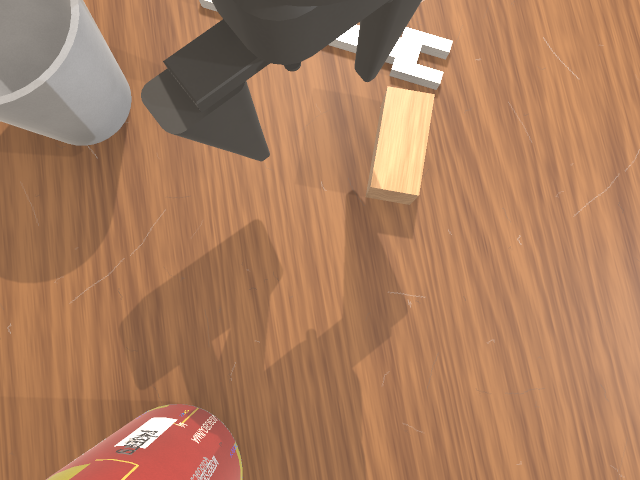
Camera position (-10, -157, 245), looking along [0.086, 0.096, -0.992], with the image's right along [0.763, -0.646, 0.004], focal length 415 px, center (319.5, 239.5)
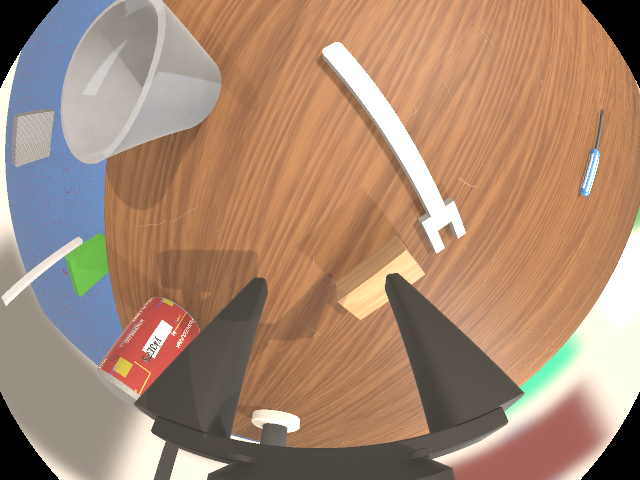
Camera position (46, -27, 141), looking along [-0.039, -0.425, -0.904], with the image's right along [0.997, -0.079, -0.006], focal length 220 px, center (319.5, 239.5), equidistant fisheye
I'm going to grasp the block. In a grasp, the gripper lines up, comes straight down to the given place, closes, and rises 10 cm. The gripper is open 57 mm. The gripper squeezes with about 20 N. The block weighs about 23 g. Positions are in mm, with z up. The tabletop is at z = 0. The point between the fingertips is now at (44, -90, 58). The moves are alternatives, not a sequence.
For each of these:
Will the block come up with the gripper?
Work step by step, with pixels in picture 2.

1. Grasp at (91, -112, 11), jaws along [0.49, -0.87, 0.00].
Open fingertips: (374, 234) and (405, 289)
Their height above the table: 11 mm
Way in: clear.
The fingers overlap it by 13 mm from their tips.
Width at the pads: 28 mm
Once gripped, the pads press on it about 10° from head-on.
Weight: about 23 g
Center of mass: (378, 278), 14 mm horizontally from the middle of where it's gripped
The pads can hold that.
Answer: Yes

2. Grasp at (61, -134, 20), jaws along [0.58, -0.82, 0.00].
Open fingertips: (328, 275) and (372, 319)
Their height above the table: 20 mm
Way in: clear.
The fingers overlap it by 4 mm from their tips.
Width at the pads: 26 mm
Once gripped, the pads press on it head-on.
Weight: about 23 g
Center of mass: (378, 278), 23 mm horizontally from the middle of where it's gripped
The pads can hold that.
Answer: Yes

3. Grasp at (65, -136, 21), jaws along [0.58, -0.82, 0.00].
Open fingertips: (334, 278) and (378, 321)
Their height above the table: 21 mm
Way in: clear.
The fingers overlap it by 3 mm from their tips.
Width at the pads: 27 mm
Once gripped, the pads press on it about 5° from head-on.
Weight: about 23 g
Center of mass: (378, 278), 21 mm horizontally from the middle of where it's gripped
The pads can hold that.
Answer: Yes

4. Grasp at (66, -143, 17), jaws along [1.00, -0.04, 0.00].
Open fingertips: (321, 307) and (394, 302)
Their height above the table: 17 mm
Way in: clear.
The fingers overlap it by 7 mm from their tips.
They meet a corner or a slope.
That's too steep for friction to hold.
Answer: No

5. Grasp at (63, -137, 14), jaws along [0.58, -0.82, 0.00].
Open fingertips: (331, 274) and (373, 317)
Their height above the table: 14 mm
Way in: clear.
The fingers overlap it by 9 mm from their tips.
Width at the pads: 27 mm
Once gripped, the pads press on it head-on.
Weight: about 23 g
Center of mass: (378, 278), 23 mm horizontally from the middle of where it's gripped
The pads can hold that.
Answer: Yes

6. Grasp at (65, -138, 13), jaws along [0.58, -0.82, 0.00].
Open fingertips: (333, 274) and (375, 317)
Their height above the table: 13 mm
Way in: clear.
The fingers overlap it by 11 mm from their tips.
Width at the pads: 27 mm
Once gripped, the pads press on it about 5° from head-on.
Weight: about 23 g
Center of mass: (378, 278), 22 mm horizontally from the middle of where it's gripped
The pads can hold that.
Answer: Yes

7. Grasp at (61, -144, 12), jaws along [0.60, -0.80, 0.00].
Open fingertips: (327, 281) and (370, 320)
Their height above the table: 12 mm
Way in: clear.
The fingers overlap it by 12 mm from their tips.
Width at the pads: 26 mm
Once gripped, the pads press on it head-on.
Weight: about 23 g
Center of mass: (378, 278), 28 mm horizontally from the middle of where it's gripped
The pads can hold that.
Answer: Yes
